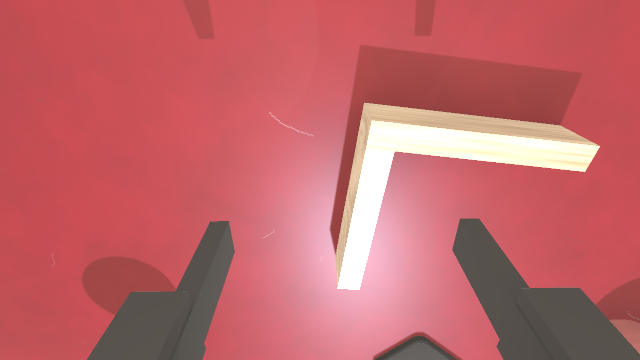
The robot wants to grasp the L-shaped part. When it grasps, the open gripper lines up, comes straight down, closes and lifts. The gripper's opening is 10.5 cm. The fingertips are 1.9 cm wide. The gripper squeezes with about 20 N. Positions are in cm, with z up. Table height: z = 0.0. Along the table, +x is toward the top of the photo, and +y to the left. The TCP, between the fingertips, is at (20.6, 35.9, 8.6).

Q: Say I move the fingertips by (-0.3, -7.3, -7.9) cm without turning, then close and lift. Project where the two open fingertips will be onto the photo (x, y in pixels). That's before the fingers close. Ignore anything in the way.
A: (365, 166) and (518, 165)

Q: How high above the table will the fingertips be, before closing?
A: 0.8 cm

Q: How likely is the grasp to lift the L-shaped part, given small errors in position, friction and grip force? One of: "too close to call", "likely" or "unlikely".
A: unlikely

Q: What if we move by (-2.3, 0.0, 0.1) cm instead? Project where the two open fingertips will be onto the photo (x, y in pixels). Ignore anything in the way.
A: (237, 273) and (447, 271)

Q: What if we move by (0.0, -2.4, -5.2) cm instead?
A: (292, 181) and (463, 179)

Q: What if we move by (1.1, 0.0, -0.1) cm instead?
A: (229, 217) and (459, 214)
